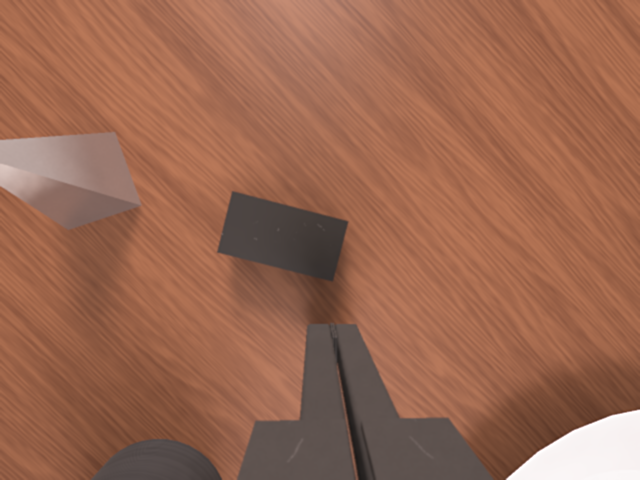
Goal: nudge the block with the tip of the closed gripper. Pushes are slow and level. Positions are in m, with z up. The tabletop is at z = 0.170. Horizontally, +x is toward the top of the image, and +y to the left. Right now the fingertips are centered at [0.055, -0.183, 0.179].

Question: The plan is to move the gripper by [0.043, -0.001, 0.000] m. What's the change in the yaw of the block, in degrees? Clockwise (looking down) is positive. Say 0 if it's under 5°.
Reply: -21

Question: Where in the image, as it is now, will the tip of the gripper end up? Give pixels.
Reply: [334, 259]

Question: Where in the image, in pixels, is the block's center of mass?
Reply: [285, 236]

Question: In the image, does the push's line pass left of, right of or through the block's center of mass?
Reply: Right of it
